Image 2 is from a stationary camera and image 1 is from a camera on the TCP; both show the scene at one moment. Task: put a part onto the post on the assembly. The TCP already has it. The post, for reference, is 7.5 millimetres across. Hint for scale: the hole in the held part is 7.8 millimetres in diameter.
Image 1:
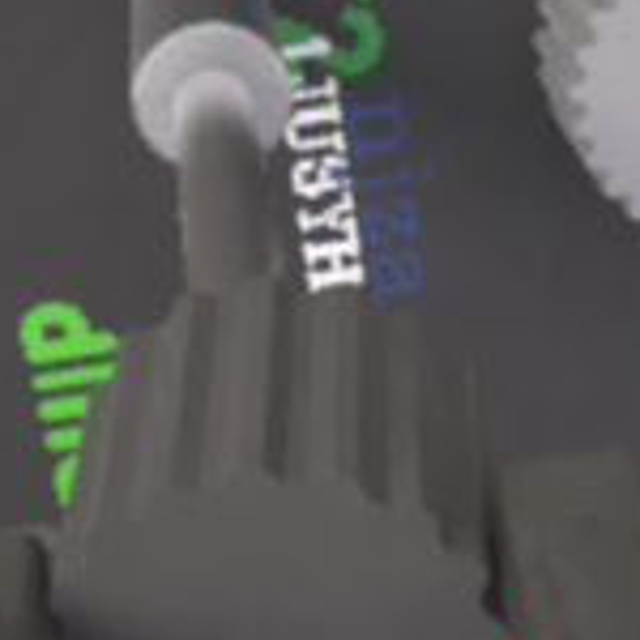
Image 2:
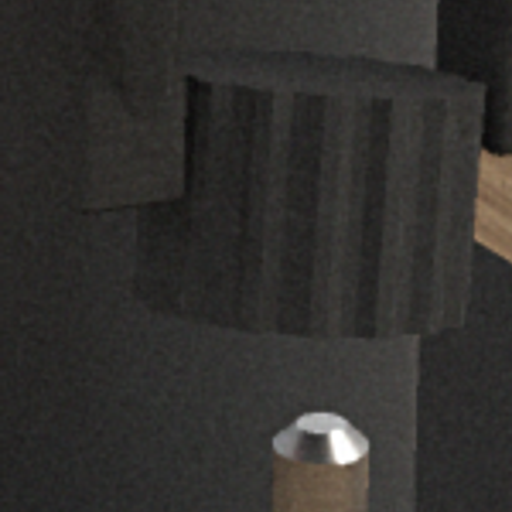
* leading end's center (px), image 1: (285,443)
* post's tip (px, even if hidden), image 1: (248,366)
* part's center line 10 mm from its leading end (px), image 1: (280,548)
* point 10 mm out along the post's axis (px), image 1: (258,436)
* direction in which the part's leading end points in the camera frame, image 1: [0.00, -0.58, 0.81]
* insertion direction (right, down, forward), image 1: [-0.11, -0.44, 0.89]
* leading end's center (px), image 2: (301,305)
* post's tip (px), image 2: (321,423)
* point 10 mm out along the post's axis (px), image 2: (325,306)
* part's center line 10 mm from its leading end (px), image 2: (310,178)
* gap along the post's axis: 10.1 mm
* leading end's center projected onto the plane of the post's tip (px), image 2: (298,423)
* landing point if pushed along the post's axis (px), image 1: (274,372)
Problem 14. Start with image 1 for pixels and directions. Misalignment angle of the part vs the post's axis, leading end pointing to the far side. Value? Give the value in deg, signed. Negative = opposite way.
-9
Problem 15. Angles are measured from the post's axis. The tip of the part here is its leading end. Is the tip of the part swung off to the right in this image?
Yes.
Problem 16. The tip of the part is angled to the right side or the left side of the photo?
It is angled to the right side.
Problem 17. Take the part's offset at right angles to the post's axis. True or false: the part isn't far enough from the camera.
False
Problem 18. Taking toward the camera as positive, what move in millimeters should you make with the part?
0.7 mm
